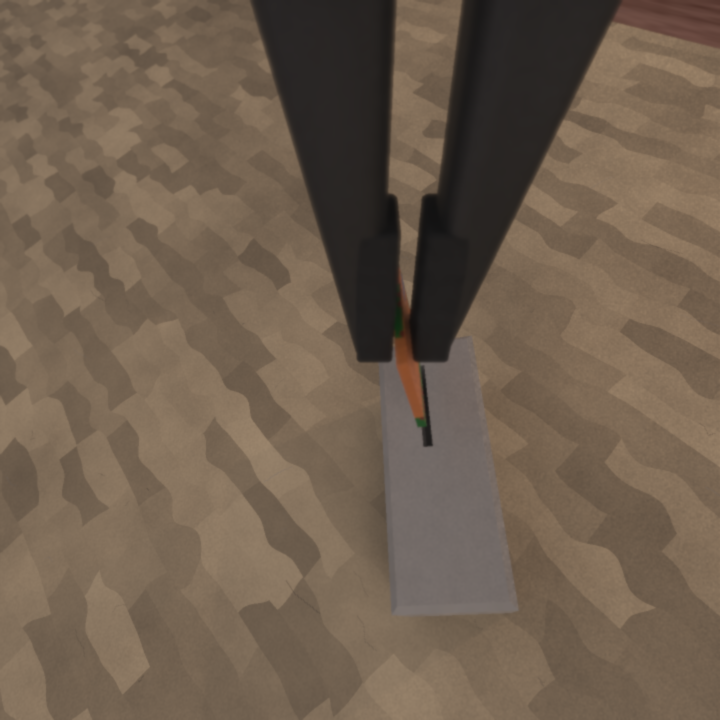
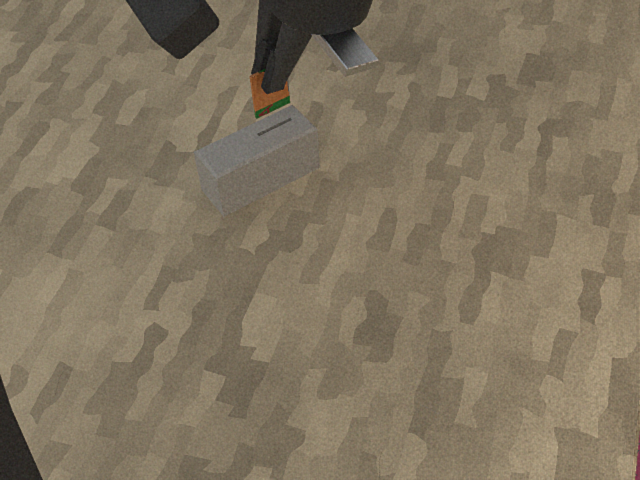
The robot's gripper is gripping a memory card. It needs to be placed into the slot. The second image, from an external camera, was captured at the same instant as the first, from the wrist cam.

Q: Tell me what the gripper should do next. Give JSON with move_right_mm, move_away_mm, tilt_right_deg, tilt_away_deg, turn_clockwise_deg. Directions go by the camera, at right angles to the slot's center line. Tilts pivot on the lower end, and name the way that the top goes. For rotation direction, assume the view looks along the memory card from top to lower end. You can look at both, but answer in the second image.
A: {"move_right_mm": -0.1, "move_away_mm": 0.0, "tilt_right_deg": 0, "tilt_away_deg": 0, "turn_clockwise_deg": 0}
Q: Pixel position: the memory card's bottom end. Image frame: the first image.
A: [417, 382]
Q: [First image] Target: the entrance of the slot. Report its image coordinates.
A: [423, 404]
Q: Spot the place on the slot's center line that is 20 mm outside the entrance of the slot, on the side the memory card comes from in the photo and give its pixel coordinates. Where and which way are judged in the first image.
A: [414, 371]
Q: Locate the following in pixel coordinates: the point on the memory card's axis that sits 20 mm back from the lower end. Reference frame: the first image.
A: [406, 341]
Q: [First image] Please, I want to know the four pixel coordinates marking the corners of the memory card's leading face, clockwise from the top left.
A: [410, 342], [417, 341], [426, 426], [417, 427]
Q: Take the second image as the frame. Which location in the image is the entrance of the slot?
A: [274, 126]
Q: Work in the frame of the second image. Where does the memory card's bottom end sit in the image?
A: [272, 110]
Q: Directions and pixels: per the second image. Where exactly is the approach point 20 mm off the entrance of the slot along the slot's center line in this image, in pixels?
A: [271, 102]
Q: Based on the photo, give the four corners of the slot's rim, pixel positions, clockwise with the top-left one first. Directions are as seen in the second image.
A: [256, 133], [290, 117], [292, 119], [258, 136]
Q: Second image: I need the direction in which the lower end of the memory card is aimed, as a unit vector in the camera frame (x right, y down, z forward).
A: [0.05, 0.65, 0.76]
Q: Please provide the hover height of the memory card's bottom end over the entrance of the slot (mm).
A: 13.6
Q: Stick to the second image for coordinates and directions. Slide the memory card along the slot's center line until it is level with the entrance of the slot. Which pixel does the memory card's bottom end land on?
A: [274, 126]
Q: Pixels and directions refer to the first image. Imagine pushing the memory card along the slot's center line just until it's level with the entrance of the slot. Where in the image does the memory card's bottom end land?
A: [423, 403]
